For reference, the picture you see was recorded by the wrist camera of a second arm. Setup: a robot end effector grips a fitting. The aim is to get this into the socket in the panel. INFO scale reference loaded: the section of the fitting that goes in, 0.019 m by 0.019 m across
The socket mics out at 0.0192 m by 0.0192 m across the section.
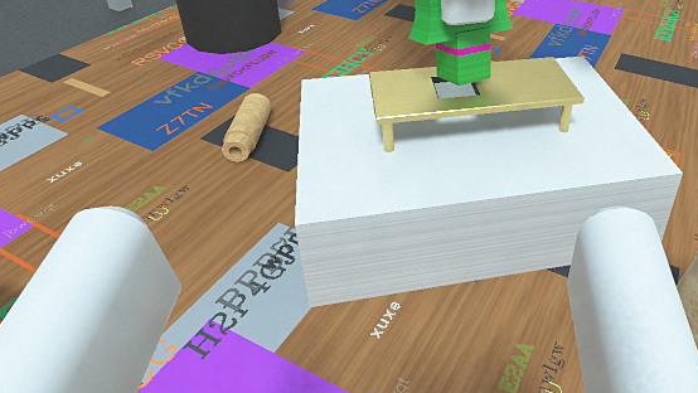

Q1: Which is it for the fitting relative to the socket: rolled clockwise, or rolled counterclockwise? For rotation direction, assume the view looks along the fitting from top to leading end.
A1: counterclockwise
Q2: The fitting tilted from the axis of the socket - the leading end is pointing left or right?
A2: right
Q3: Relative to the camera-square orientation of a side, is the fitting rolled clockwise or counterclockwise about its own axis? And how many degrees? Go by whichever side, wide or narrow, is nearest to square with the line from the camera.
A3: 34 degrees counterclockwise
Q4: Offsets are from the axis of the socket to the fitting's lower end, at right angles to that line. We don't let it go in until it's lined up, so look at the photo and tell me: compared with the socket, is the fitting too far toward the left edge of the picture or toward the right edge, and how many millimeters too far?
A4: Toward the right edge, 4.0 mm
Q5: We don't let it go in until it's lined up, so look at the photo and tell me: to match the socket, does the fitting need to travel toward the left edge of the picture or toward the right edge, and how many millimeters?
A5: Toward the left edge, 4.0 mm
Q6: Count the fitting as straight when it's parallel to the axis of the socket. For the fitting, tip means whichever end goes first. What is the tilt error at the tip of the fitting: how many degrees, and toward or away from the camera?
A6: 13° toward the camera
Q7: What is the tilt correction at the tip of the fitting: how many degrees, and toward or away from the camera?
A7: 13° away from the camera
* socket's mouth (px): (455, 85)
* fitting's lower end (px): (463, 77)
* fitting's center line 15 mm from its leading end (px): (462, 47)
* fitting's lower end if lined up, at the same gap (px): (455, 80)
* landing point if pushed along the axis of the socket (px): (463, 82)
